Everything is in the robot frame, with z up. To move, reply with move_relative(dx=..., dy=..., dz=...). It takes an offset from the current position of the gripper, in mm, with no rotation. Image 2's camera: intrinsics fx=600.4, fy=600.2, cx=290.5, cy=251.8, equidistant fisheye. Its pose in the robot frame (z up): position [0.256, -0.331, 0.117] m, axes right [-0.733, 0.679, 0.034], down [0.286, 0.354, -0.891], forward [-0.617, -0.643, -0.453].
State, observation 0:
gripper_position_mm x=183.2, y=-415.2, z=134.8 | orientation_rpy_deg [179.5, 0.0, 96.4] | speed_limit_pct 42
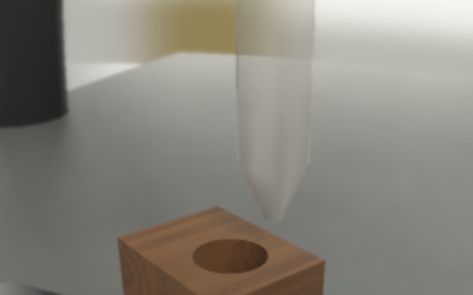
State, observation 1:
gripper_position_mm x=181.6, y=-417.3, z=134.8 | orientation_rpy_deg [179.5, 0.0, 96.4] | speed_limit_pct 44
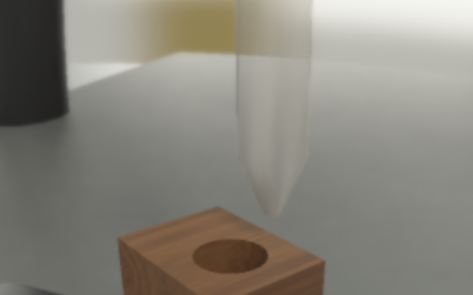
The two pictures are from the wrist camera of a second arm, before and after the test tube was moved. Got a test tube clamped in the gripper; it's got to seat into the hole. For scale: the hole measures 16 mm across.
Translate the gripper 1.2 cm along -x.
move_relative(dx=-12.0, dy=0.0, dz=0.0)

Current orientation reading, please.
[179.5, 0.0, 96.4]
